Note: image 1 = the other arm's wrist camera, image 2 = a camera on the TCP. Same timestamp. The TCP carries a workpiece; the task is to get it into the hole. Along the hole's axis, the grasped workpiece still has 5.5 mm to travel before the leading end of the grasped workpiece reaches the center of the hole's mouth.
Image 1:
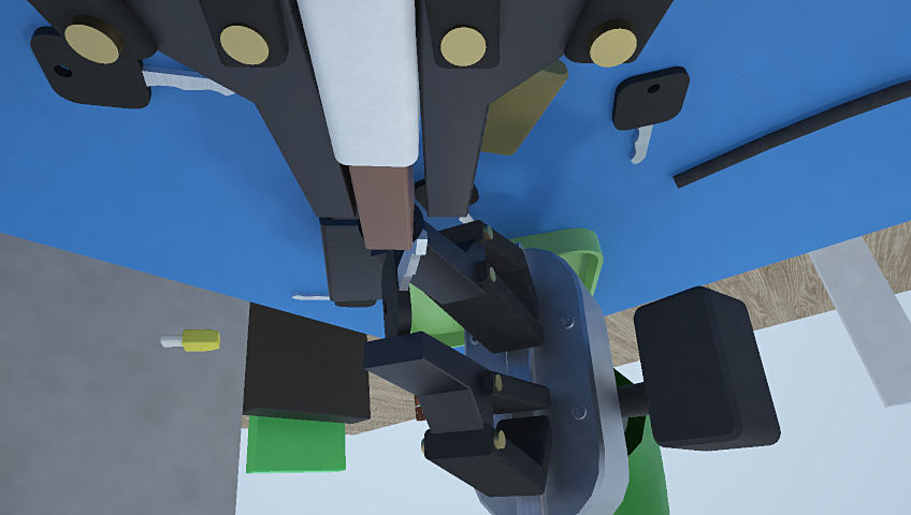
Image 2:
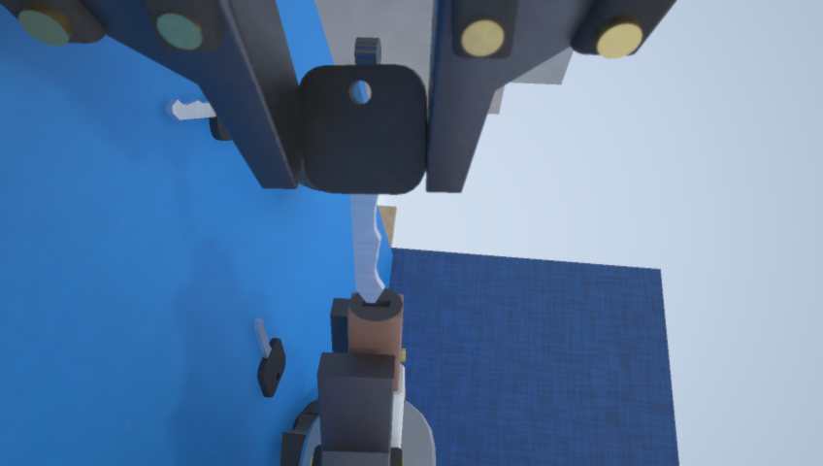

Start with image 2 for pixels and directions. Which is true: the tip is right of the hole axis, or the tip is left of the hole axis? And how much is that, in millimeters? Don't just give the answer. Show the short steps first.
Tip at [371, 300], hole at [376, 303]
Gap along the axis ≈ 5.5 mm
Pushed straight in, it lands at [371, 320]
Its miss has a component of 4.7 px left
Scale that way ≈ 4.52 px/mm
Offset = 4.7 / 4.52 = 1.0 mm
Final answer: 1.0 mm left

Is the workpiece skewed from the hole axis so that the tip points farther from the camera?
No

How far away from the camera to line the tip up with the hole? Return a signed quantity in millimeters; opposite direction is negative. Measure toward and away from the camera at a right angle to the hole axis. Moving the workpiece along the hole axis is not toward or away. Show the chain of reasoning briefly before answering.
Image 2: tip at [371, 300], hole at [376, 303]
Image 1: tip at [422, 235], hole at [390, 222]
Let g be the gap along the axis, d the offset away from image 2's camera, and s the offset to the right in image 2
s ≈ -1.0 mm
In image 2 it looks 0.6 mm out along the axis: 0.77 g + 0.64 d = 0.6
In image 1 it looks 5.7 mm across the axis (right is positive): -0.98 d - 0.22 s = 5.7
Solving: g = 5.4 mm, d = -5.6 mm
Final answer: 5.6

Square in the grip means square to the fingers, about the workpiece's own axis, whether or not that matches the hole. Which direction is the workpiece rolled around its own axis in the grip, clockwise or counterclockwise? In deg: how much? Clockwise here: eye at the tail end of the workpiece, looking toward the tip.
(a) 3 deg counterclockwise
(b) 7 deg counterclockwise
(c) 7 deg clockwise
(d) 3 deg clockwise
c

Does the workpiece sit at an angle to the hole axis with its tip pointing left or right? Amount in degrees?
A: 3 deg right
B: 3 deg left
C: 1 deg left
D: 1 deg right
A

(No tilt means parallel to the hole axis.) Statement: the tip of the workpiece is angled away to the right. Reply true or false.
true
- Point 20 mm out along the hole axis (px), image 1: [396, 272]
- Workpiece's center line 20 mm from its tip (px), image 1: [404, 275]
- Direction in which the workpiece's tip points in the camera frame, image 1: [0.25, -0.42, -0.87]
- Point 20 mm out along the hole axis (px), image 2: [377, 227]
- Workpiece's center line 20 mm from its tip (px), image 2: [367, 208]
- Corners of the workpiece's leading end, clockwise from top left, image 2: [368, 298], [376, 298], [374, 302], [366, 302]
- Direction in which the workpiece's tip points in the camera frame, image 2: [0.01, 0.95, 0.32]
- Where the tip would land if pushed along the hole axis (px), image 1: [421, 219]

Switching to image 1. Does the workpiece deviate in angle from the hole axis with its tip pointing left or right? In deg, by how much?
12 deg right

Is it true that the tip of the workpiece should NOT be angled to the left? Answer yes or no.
no

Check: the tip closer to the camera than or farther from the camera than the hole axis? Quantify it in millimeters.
0.1 mm farther
